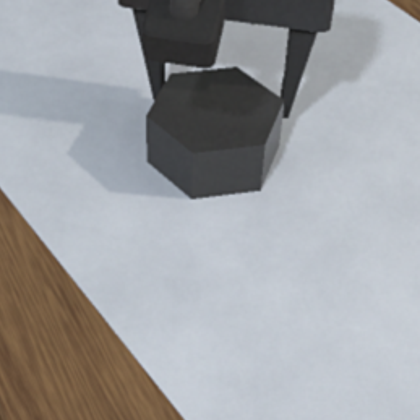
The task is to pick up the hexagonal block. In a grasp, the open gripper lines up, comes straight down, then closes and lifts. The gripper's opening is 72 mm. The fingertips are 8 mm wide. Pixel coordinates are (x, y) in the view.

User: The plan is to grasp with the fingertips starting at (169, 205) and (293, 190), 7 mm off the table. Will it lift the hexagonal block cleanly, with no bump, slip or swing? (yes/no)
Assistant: no
